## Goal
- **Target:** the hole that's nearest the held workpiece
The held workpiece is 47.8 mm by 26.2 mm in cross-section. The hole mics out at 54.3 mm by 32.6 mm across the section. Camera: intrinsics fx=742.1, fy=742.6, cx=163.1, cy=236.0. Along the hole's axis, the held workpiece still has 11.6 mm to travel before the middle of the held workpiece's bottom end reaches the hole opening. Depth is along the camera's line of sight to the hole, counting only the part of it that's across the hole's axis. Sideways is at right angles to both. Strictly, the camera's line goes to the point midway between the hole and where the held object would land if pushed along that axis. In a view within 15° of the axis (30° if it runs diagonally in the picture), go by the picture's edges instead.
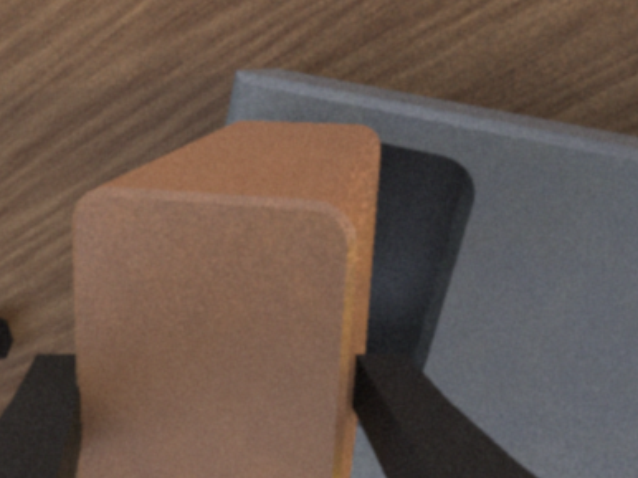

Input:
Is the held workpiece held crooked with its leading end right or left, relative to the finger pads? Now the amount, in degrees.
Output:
18° right

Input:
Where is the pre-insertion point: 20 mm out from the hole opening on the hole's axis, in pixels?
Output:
[337, 320]

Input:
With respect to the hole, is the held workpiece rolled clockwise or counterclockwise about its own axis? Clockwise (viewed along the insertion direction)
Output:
Counterclockwise

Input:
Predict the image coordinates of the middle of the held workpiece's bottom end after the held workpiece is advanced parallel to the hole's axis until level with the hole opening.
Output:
[305, 244]

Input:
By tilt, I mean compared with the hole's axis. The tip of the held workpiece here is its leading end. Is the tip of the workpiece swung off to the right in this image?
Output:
No.

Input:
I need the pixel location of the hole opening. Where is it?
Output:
[351, 286]

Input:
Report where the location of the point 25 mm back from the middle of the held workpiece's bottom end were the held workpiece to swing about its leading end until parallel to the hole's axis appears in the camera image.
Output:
[261, 302]

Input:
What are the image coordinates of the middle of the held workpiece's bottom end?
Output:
[293, 260]

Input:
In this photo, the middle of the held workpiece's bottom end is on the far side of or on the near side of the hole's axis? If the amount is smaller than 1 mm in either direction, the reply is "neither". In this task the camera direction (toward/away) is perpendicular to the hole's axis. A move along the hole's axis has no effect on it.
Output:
Near side

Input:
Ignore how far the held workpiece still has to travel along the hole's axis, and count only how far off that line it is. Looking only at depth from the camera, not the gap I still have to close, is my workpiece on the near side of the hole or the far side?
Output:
It's on the near side.

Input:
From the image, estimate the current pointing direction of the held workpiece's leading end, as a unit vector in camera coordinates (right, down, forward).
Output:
[0.30, -0.24, 0.92]
